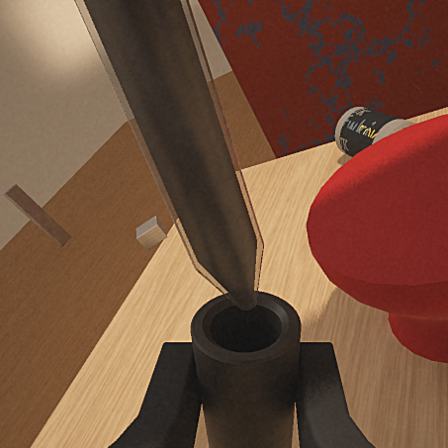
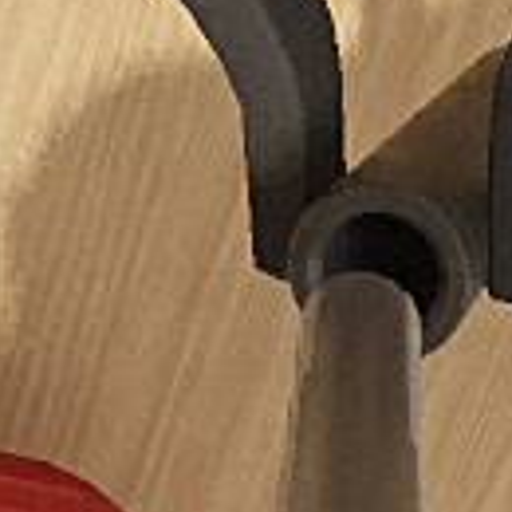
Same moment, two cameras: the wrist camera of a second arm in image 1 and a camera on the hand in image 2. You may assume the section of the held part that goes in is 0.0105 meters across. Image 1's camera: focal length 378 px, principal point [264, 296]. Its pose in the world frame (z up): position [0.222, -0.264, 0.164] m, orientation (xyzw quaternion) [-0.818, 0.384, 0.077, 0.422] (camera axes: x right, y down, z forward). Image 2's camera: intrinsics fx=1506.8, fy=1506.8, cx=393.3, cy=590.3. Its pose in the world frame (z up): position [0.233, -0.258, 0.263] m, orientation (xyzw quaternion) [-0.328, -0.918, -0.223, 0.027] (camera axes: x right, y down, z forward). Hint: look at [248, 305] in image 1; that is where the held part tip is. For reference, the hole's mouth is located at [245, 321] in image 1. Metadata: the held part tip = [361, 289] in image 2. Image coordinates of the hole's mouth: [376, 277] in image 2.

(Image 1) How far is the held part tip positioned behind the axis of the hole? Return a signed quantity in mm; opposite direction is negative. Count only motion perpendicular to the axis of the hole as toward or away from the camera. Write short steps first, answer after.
Image 1: tip at [248, 305], hole at [245, 321]
Image 2: tip at [361, 289], hole at [376, 277]
Let g be the gap along the axis, d the offset away from image 1's camera, and s the offset to the right in image 1
s ≈ 0.5 mm
In image 1 it looks 2.5 mm out along the axis: 0.75 g + 0.66 d = 2.5
In image 2 it looks -0.3 mm across the axis (right is positive): 0.68 d - 0.73 s = -0.3
Solving: g = 3.2 mm, d = 0.1 mm
=> 0.1
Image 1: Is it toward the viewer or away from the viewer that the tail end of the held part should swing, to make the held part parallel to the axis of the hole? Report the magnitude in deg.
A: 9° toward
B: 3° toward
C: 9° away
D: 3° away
B
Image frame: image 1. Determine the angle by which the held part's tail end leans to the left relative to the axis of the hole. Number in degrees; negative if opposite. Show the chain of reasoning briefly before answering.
Tip at [248, 305]
30 mm back along its center line: [169, 98]
If it were straight, that would be at [241, 88]
The difference has a component of 73.1 px to the left
At about 9.14 px/mm, that's 73.1 / 9.14 = 8.0 mm
Its tail end leans asin(8.0 / 30) = 15° that way, so its tip points to the right
=> 15
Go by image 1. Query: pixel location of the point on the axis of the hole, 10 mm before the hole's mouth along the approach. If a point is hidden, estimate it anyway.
[243, 269]
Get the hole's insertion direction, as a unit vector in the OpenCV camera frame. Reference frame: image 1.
[0.00, 0.79, 0.61]
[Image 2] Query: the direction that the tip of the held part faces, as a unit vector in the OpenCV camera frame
[0.00, -0.54, 0.84]
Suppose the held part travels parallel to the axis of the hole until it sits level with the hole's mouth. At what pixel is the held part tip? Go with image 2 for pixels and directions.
[371, 277]
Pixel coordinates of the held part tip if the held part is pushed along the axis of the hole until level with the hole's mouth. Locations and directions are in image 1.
[248, 321]
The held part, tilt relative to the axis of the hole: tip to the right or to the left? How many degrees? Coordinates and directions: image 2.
left, 16°
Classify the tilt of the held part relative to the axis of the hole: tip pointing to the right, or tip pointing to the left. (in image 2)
left
